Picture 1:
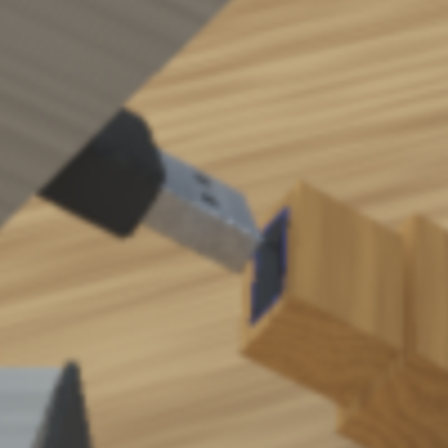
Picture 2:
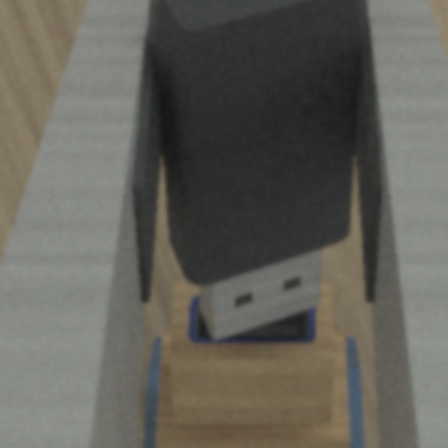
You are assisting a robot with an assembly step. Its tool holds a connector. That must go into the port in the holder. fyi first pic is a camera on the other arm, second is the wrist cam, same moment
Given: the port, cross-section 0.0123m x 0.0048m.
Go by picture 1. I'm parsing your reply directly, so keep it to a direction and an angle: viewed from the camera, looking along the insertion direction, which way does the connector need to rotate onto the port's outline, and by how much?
clockwise 22°
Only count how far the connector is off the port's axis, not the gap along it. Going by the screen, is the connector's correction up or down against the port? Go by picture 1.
The correction is down on the screen.
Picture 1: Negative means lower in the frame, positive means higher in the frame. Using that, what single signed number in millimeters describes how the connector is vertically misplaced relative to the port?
+1.5 mm
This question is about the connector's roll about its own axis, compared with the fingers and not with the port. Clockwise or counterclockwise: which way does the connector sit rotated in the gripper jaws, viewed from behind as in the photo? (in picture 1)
Counterclockwise
